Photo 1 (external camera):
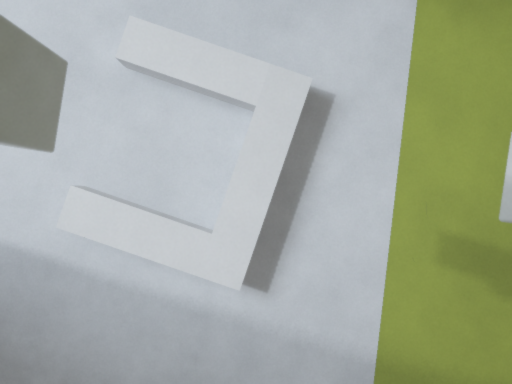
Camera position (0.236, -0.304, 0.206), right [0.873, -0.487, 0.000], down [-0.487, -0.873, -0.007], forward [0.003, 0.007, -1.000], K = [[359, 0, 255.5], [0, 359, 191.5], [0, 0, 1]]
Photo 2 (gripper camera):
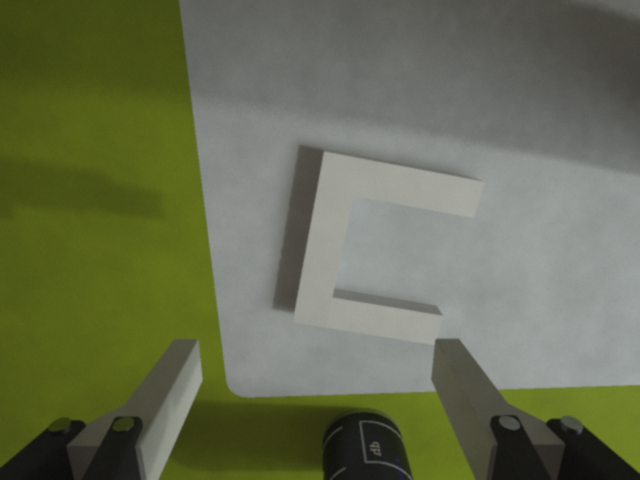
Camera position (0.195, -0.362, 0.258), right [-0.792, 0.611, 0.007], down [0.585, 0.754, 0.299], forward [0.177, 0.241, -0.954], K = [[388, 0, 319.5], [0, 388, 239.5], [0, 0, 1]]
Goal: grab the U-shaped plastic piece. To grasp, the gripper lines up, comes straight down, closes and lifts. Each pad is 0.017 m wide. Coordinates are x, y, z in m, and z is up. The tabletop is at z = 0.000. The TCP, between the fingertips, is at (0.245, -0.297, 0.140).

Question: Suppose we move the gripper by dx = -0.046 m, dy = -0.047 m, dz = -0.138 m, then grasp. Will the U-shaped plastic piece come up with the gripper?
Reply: No.

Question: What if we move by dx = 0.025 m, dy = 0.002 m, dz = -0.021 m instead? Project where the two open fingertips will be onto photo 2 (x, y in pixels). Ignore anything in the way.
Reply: (173, 366) and (370, 365)

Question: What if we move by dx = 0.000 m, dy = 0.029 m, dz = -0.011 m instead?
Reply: (258, 393) and (464, 392)

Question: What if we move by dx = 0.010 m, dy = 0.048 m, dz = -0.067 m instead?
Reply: (281, 356) and (429, 356)

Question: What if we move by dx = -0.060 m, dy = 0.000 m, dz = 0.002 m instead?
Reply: (338, 263) and (592, 263)
